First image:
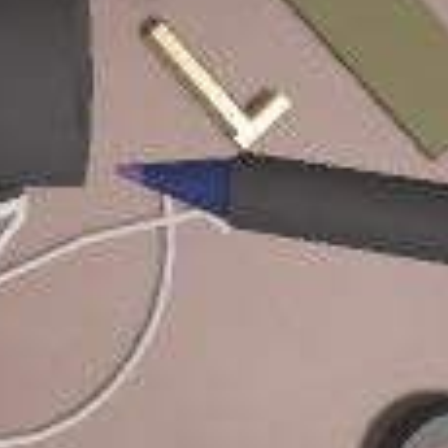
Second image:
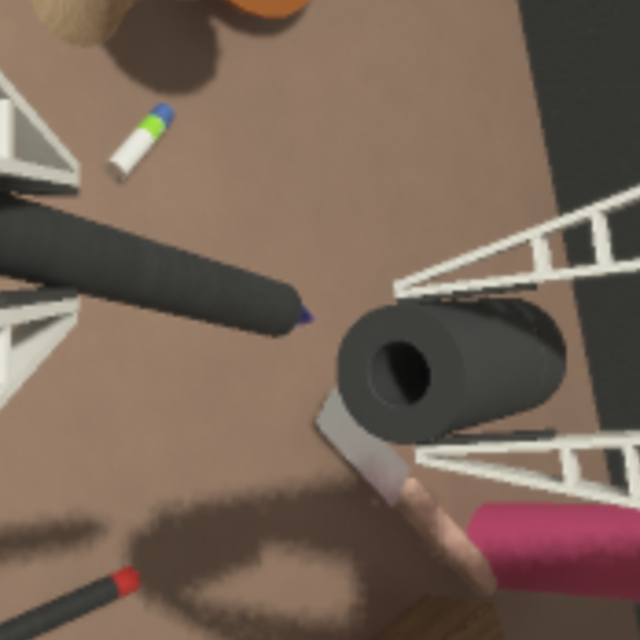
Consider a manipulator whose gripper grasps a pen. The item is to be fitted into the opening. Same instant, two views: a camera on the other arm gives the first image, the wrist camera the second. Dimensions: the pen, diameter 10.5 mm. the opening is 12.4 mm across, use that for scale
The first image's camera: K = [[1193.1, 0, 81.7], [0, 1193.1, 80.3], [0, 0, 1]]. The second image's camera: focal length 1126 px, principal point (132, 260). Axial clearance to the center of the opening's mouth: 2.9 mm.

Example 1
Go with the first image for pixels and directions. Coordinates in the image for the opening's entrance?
(83, 81)

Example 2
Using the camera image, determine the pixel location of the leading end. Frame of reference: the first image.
(114, 169)

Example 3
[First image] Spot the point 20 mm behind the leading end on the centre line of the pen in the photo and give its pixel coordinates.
(258, 193)

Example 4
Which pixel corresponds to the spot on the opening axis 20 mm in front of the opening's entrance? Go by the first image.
(243, 81)

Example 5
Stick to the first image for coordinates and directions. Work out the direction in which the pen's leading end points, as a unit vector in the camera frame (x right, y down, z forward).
[-0.96, -0.14, 0.22]

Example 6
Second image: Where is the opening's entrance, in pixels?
(398, 374)

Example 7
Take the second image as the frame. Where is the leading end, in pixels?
(312, 319)

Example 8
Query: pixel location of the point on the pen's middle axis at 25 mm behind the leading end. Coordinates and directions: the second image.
(256, 304)

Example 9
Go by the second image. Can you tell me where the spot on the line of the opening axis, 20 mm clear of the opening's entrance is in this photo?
(347, 383)

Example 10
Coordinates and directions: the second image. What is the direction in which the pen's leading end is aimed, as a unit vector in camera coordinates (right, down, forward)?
[0.54, 0.15, 0.83]

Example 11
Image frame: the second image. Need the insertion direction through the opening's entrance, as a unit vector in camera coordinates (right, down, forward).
[0.63, 0.00, 0.78]

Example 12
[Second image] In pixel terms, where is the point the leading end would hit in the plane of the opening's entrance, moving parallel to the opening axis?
(319, 318)

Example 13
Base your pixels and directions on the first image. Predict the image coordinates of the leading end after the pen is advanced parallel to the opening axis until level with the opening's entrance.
(93, 169)

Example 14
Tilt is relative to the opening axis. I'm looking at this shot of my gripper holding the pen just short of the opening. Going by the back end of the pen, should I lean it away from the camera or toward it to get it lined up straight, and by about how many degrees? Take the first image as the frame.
Away from the camera, 7.0°

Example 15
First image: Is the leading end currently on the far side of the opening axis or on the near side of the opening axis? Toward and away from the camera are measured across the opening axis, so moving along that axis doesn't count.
Far side

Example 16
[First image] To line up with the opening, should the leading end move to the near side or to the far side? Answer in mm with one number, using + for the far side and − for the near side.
-16

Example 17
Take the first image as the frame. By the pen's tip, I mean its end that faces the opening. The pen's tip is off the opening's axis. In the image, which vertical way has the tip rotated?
Up

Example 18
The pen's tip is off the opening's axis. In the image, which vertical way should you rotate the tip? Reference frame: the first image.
Down
